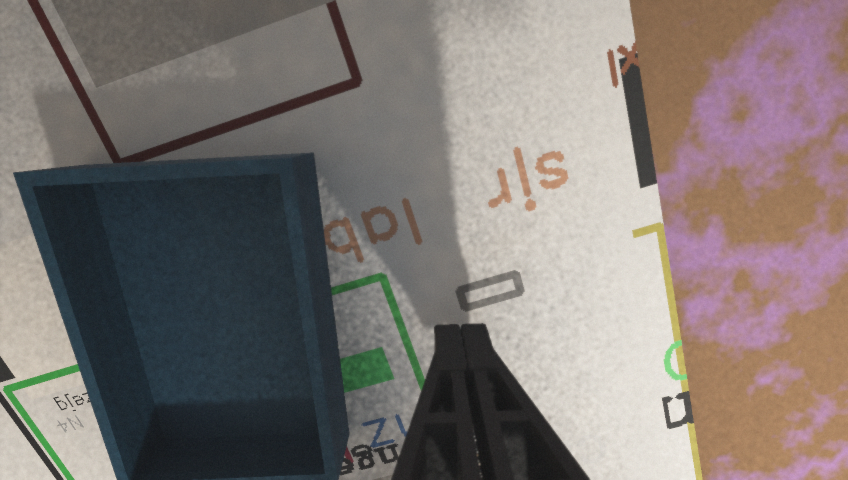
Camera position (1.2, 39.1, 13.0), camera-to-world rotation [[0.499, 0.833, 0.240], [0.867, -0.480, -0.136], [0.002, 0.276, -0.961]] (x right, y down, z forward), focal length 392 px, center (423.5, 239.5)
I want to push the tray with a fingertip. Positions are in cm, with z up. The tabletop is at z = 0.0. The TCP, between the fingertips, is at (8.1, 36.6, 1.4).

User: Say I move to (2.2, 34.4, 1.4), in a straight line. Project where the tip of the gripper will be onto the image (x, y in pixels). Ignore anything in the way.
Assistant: (308, 236)

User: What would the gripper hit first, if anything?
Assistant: The tray

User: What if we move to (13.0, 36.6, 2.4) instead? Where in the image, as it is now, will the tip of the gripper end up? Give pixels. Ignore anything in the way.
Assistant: (531, 477)
